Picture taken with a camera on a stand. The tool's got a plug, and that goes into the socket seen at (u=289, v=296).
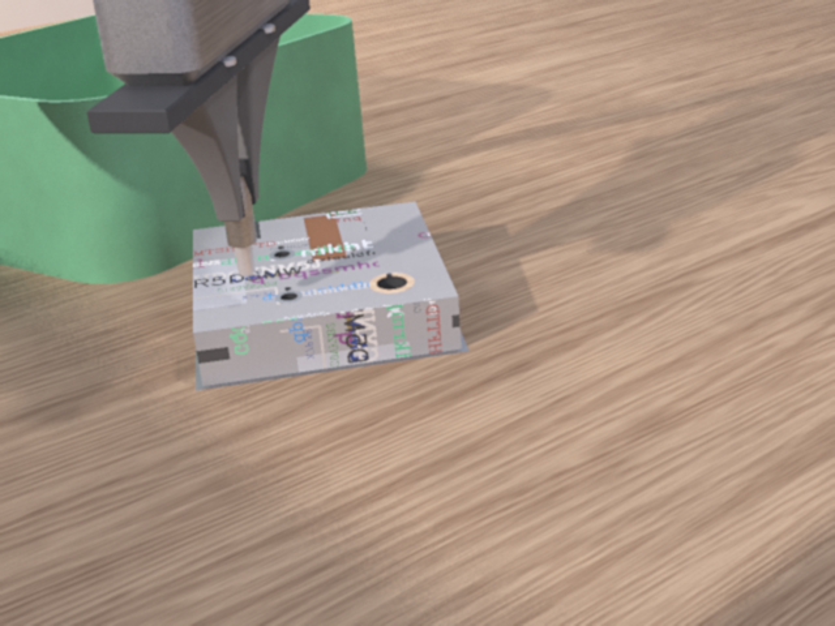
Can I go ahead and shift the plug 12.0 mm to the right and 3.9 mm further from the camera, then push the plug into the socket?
Yes. It's already straight, so go ahead.
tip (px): (247, 273)
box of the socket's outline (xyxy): [280, 292, 297, 300]
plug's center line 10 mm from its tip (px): (242, 244)
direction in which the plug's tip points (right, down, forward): [0.07, 0.88, 0.47]
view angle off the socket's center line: 64°
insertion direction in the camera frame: [0.07, 0.88, 0.47]
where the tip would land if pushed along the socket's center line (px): (252, 307)
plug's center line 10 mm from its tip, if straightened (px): (242, 244)
